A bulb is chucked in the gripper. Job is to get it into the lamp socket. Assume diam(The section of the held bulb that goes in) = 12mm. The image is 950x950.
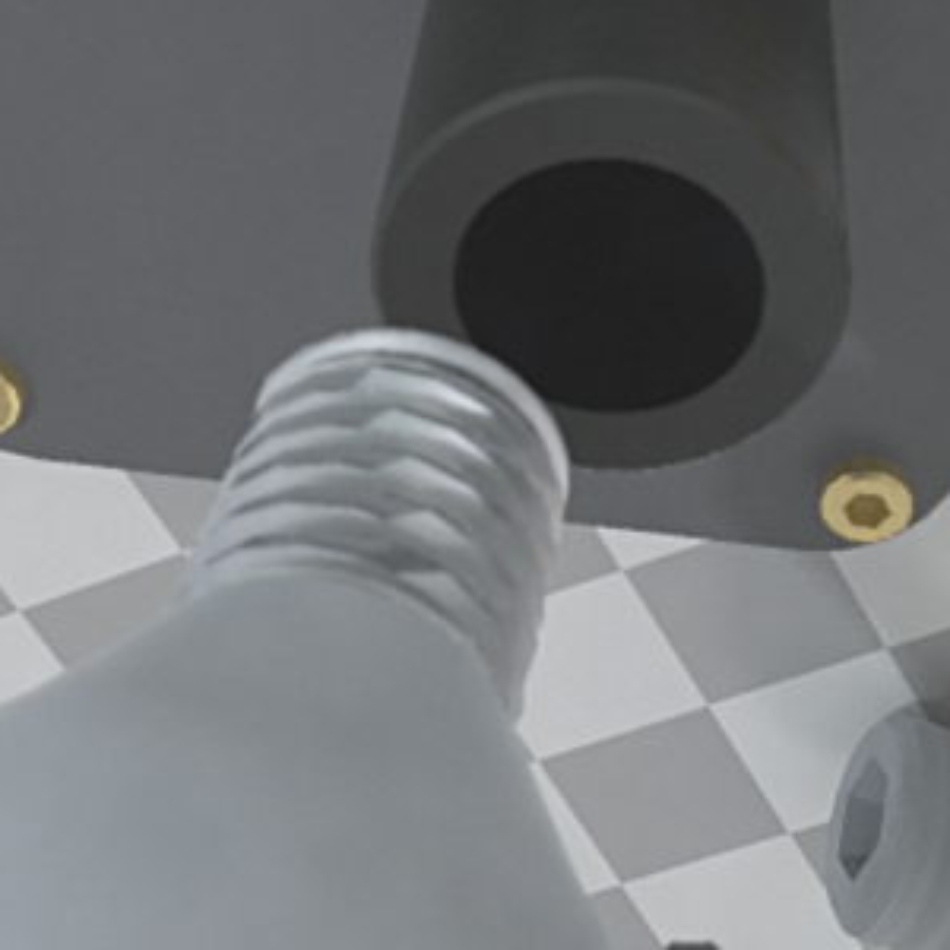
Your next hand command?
Swing the bulb's back end 6° to the right, pivoting on its leading end. Shift the bulb 6.6 mm to the right and 1.1 mm away from the viewer. Then slide it straight in.
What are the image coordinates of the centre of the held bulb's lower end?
(412, 451)
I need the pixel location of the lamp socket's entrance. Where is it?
(608, 289)
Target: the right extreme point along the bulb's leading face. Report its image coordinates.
(569, 484)
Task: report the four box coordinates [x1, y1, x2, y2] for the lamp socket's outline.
[452, 157, 765, 413]
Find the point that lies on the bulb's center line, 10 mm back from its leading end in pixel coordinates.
(340, 670)
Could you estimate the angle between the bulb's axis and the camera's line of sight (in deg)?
45
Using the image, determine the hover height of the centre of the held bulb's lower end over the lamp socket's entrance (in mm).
12.0
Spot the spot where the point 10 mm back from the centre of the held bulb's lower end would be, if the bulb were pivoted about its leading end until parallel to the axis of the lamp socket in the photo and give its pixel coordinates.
(373, 668)
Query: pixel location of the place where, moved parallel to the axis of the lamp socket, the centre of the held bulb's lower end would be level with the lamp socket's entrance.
(449, 247)
